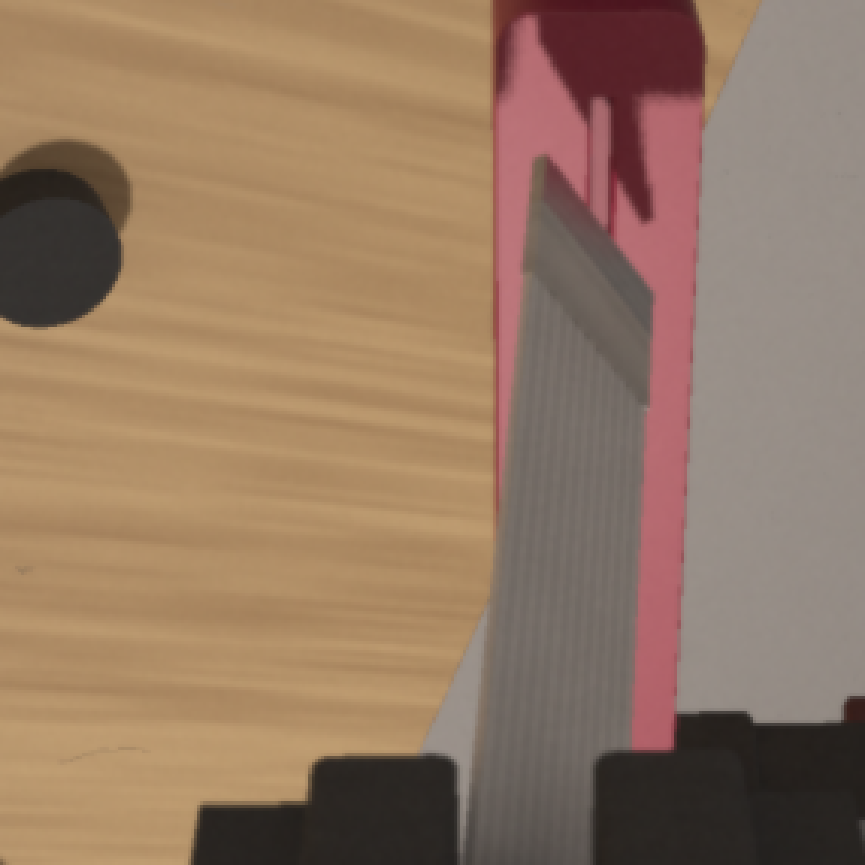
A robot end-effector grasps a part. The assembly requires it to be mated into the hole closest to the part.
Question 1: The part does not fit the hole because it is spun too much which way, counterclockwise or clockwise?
counterclockwise
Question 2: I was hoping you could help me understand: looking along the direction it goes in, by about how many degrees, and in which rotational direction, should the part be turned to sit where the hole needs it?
30° clockwise
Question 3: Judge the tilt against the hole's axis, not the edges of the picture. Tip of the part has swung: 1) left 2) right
2
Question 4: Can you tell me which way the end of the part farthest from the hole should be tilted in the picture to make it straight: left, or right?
Right
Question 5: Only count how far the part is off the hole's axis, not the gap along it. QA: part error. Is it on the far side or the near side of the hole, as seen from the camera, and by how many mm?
Near side, 1.5 mm
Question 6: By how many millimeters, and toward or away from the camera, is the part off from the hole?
1.5 mm toward the camera.
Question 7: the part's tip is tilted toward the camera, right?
yes
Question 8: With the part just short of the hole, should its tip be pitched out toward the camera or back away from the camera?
Back away from the camera
